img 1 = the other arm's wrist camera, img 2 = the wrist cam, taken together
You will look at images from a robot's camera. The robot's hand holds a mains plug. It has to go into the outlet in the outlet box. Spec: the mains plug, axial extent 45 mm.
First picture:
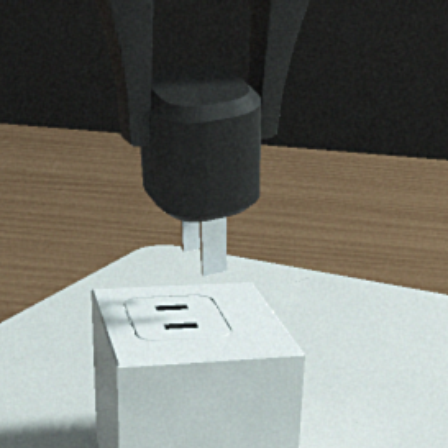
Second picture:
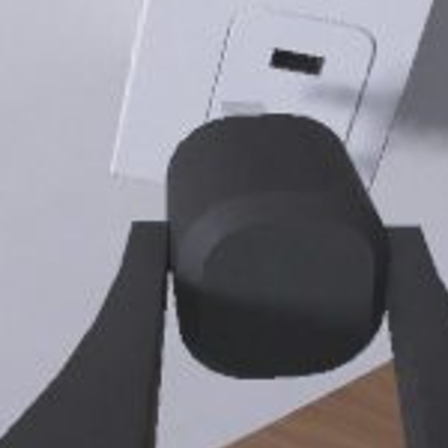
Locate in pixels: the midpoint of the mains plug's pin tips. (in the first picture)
(204, 261)
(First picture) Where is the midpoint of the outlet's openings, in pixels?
(176, 316)
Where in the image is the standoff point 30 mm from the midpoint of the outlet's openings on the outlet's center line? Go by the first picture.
(176, 199)
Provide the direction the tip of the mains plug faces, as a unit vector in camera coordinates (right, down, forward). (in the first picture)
[-0.02, 0.75, 0.66]
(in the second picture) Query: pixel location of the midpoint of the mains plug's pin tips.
(240, 143)
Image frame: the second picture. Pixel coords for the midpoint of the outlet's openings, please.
(287, 94)
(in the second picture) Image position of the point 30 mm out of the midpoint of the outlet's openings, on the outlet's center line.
(292, 209)
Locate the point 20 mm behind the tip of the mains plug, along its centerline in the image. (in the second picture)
(258, 203)
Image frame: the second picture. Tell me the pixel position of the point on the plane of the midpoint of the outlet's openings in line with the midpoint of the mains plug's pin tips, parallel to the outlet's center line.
(241, 94)
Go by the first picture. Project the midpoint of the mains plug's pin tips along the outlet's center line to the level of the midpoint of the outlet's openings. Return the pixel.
(203, 312)
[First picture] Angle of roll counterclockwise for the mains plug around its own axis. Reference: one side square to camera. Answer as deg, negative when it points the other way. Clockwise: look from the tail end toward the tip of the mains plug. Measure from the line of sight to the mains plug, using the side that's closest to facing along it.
22
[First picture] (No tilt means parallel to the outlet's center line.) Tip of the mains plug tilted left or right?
Right
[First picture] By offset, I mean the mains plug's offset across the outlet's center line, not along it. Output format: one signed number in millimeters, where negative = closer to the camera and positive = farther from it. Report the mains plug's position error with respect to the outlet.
3.1
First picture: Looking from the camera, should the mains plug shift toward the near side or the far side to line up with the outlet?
Near side
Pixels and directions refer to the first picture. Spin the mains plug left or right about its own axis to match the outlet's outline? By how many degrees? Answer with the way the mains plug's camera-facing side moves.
11° left
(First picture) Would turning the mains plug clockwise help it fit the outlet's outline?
Yes.
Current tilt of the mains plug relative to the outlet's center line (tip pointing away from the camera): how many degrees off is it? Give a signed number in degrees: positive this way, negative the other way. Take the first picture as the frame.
13
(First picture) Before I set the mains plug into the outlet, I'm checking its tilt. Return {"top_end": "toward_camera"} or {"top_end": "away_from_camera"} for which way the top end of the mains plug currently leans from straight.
{"top_end": "toward_camera"}
